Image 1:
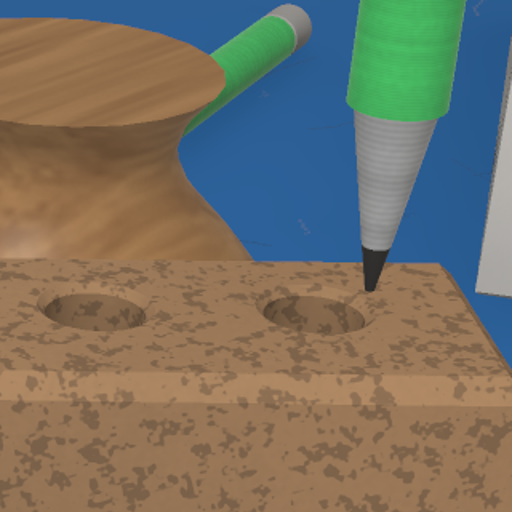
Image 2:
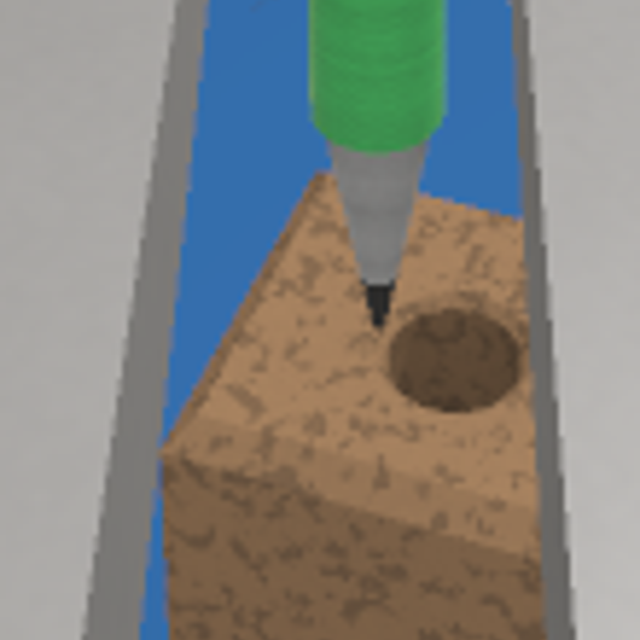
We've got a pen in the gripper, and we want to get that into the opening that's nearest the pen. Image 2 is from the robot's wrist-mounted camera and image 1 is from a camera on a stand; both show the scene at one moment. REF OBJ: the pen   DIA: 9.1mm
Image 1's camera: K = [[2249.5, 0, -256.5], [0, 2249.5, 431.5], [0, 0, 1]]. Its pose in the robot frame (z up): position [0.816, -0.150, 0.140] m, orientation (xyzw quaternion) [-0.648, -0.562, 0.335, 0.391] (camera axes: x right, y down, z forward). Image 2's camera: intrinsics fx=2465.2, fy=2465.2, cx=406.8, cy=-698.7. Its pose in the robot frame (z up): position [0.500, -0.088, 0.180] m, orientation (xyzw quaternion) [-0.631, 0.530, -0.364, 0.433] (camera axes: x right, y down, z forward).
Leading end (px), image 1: [369, 289]
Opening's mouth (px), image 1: [315, 308]
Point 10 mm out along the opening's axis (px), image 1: [328, 210]
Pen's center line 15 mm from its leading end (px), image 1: [391, 140]
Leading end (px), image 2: [378, 324]
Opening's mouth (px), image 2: [454, 350]
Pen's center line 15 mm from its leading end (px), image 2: [377, 150]
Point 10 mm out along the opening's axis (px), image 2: [455, 235]
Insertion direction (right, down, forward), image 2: [0.00, 0.93, 0.36]
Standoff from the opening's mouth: 1.6 mm
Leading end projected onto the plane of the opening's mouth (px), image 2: [378, 342]
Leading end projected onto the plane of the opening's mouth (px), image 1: [367, 304]

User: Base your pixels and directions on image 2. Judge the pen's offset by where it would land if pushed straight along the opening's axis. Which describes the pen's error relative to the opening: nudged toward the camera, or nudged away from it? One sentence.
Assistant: It's nudged away from the camera.

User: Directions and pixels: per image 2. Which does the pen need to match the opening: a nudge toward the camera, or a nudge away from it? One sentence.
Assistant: It needs a nudge toward the camera.

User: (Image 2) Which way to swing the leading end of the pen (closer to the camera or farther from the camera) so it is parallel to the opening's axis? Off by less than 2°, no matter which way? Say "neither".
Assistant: neither

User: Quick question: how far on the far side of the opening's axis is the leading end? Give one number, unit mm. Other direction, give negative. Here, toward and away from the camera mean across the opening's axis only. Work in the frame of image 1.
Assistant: 2.3

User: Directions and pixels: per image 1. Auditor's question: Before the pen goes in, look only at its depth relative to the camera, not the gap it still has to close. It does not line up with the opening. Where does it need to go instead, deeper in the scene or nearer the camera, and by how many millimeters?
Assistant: Nearer the camera, 2.3 mm
